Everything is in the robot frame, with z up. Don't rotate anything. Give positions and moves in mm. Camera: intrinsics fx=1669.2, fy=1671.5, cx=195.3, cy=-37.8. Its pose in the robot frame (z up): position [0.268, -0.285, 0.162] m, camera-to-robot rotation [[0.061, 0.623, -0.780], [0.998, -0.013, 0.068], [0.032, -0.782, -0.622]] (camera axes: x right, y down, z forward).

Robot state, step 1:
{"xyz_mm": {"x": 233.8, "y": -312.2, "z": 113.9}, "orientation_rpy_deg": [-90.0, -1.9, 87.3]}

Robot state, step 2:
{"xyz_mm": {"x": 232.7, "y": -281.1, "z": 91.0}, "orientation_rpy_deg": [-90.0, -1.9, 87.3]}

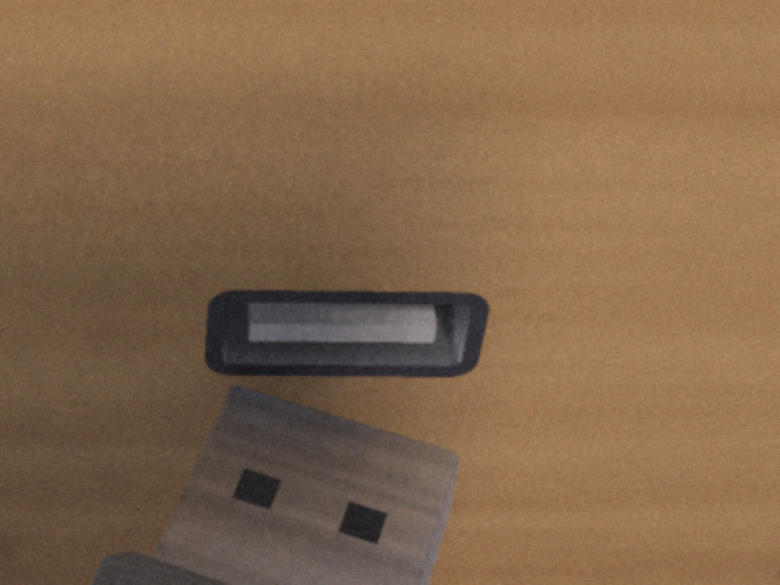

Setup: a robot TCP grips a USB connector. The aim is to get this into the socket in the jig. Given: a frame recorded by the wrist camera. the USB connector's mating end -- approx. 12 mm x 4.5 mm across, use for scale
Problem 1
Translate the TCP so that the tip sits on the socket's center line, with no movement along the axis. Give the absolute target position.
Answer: {"x": 232.7, "y": -281.0, "z": 95.4}
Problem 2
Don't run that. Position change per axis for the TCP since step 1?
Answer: {"x": -1.1, "y": 31.1, "z": -22.9}
